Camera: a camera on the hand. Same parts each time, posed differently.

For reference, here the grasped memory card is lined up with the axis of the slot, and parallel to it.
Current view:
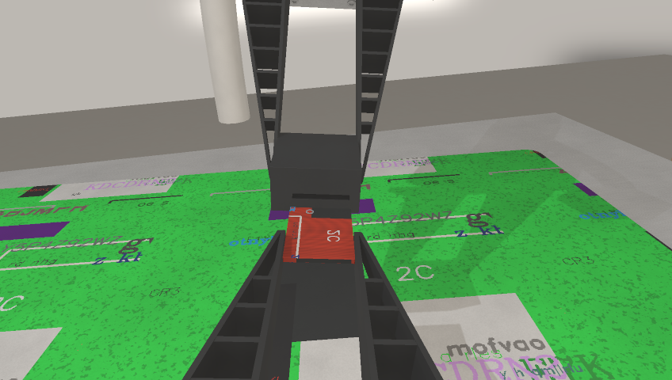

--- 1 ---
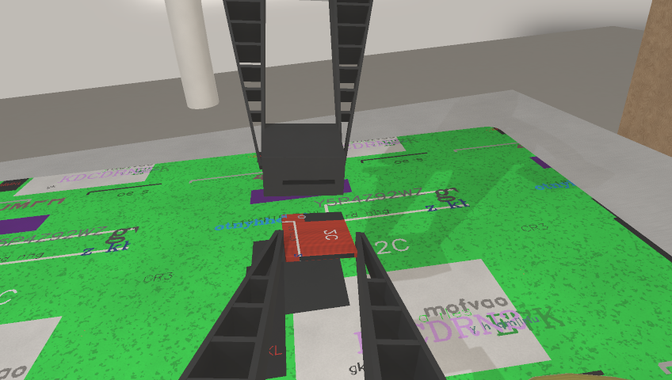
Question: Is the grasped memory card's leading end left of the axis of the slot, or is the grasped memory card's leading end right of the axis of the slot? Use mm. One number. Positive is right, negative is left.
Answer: -0.4
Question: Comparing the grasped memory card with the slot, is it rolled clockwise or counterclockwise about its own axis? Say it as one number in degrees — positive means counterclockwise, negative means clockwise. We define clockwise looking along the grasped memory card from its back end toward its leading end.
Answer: 0
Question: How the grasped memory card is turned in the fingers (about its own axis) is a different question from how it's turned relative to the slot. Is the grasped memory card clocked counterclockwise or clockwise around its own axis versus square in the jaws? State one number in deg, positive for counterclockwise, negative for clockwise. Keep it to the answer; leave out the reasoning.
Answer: 1
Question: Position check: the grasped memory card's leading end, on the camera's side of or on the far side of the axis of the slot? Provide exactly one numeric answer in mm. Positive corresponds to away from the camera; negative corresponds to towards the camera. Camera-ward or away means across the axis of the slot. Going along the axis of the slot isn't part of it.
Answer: -2.7
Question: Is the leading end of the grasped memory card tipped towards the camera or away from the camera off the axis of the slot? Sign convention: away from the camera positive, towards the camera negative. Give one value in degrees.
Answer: 9
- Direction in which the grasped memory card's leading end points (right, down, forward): [-0.16, -0.38, 0.91]

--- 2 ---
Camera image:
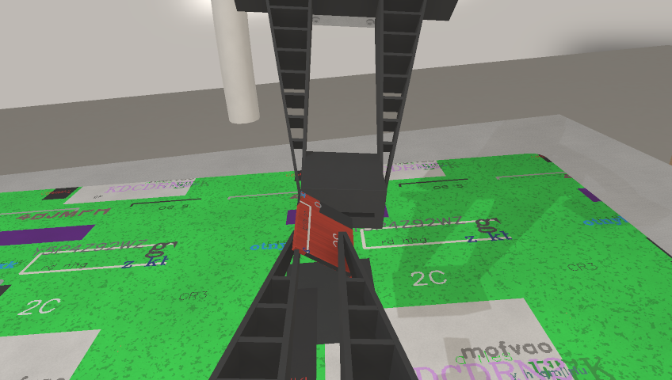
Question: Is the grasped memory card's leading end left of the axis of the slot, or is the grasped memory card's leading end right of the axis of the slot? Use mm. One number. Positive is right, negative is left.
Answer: -9.4
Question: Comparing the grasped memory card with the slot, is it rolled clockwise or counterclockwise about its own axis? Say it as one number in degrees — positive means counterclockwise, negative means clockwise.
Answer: -31
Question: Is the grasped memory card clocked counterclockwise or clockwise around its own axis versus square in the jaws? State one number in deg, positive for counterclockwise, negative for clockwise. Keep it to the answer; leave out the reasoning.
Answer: -31
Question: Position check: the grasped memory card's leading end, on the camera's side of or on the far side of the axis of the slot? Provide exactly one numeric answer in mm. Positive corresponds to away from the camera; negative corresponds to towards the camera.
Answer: -16.9
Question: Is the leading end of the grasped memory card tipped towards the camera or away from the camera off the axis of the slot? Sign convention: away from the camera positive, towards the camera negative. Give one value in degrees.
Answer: -3
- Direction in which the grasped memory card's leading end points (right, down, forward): [-0.01, -0.56, 0.83]

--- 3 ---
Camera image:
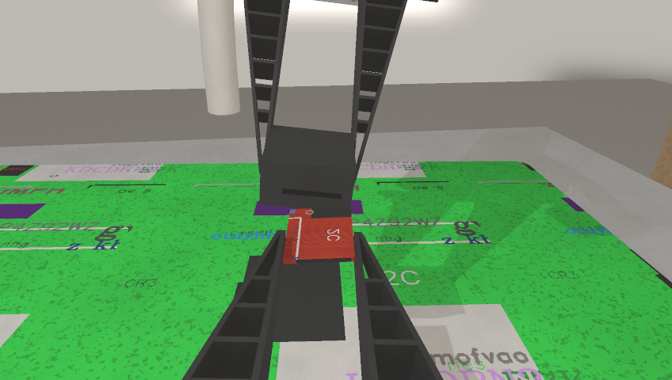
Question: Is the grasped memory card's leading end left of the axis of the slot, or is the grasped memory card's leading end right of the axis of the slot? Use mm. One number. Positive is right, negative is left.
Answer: 3.7
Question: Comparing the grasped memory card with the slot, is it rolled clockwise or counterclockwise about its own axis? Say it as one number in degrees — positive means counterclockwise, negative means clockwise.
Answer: 9
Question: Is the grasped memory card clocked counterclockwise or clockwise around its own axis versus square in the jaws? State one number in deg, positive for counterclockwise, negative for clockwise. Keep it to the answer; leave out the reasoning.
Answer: 5
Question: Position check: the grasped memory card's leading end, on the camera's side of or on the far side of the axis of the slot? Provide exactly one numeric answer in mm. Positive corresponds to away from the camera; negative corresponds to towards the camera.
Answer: 3.9
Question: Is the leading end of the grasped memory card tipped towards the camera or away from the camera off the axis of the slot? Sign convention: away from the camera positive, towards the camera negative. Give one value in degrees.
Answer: 0
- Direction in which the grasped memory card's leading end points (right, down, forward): [-0.02, -0.49, 0.87]

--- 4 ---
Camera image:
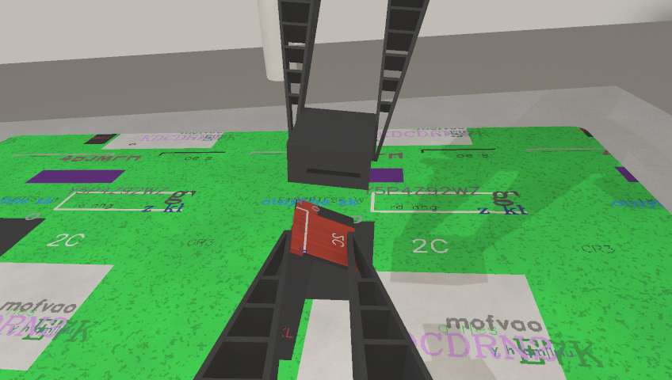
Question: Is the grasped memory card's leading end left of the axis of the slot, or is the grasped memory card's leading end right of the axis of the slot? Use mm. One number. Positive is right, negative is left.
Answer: 0.1
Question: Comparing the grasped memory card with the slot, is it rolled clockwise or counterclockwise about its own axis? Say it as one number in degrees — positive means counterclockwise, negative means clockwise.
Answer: -21
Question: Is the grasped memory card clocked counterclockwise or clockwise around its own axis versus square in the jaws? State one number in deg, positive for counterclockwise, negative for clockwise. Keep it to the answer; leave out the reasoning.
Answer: -21
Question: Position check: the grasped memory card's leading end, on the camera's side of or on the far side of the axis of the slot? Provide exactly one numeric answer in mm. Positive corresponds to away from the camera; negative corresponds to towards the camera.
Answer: 0.0
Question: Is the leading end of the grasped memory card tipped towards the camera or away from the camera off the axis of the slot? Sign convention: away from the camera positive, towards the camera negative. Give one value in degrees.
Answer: 8
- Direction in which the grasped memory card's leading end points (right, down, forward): [-0.02, -0.49, 0.87]

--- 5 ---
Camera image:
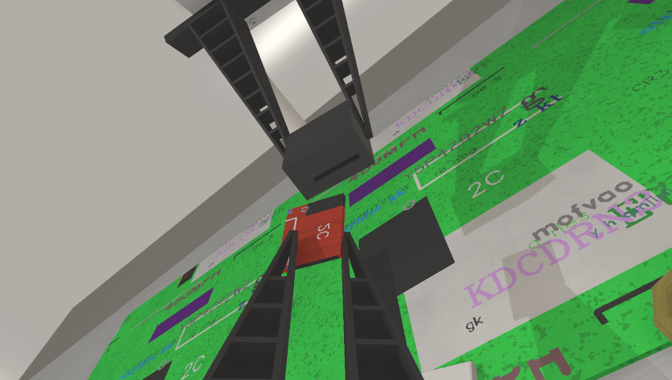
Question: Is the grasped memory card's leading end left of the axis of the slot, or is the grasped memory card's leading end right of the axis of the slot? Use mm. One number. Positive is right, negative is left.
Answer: -8.8
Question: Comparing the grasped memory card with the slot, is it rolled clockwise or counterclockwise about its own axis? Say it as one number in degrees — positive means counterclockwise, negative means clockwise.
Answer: -8
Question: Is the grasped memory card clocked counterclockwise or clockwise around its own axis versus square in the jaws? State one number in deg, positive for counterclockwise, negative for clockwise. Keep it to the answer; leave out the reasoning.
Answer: 26
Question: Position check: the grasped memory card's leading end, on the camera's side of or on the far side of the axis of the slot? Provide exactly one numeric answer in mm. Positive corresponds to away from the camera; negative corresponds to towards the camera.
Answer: -0.8
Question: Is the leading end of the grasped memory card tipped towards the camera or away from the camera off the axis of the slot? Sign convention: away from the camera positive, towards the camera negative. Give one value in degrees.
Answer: -8
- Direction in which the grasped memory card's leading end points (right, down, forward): [0.04, -0.62, 0.78]

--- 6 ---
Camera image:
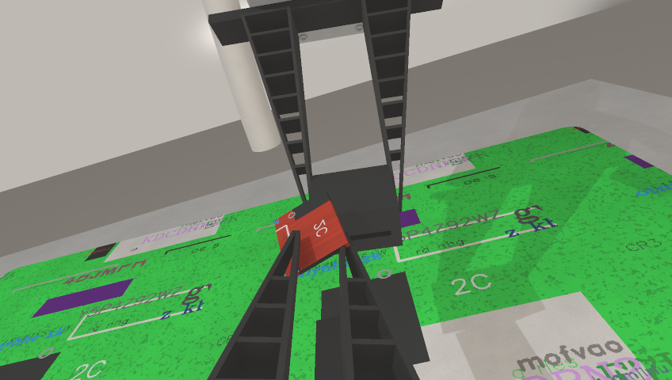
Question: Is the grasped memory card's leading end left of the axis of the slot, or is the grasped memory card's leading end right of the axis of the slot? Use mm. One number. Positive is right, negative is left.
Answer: -25.1
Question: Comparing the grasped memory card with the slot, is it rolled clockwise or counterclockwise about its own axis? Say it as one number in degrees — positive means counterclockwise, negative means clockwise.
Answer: 20
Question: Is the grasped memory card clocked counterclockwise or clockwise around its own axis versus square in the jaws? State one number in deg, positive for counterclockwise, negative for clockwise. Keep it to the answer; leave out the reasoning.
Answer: 31
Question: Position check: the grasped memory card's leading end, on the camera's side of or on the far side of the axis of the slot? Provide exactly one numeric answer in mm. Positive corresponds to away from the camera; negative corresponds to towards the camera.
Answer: -17.4
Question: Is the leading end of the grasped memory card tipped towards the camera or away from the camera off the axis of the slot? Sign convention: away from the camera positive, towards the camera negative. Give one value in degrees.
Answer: -6
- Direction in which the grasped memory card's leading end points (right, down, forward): [-0.25, -0.55, 0.80]

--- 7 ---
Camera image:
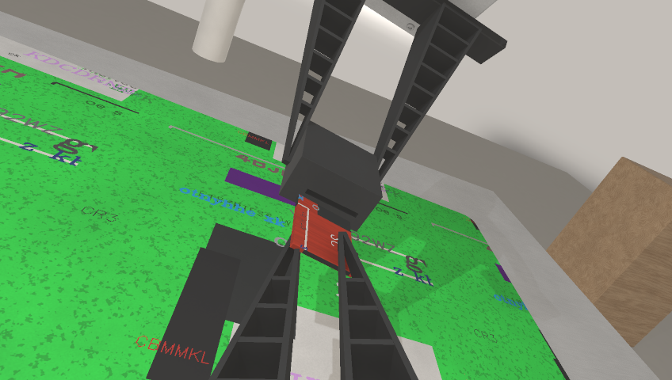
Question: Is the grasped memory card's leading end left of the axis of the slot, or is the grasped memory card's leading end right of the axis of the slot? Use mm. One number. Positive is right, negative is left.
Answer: -3.3
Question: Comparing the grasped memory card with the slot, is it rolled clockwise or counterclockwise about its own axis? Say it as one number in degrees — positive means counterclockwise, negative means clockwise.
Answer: -3
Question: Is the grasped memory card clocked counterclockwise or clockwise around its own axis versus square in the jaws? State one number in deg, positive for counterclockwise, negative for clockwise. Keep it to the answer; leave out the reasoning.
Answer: -31
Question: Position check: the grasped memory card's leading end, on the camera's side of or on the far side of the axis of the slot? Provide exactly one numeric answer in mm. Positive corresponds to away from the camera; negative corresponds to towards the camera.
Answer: -1.6
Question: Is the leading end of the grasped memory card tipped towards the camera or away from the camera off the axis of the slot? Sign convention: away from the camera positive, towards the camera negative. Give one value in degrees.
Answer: 2
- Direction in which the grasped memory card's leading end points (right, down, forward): [-0.02, -0.49, 0.87]
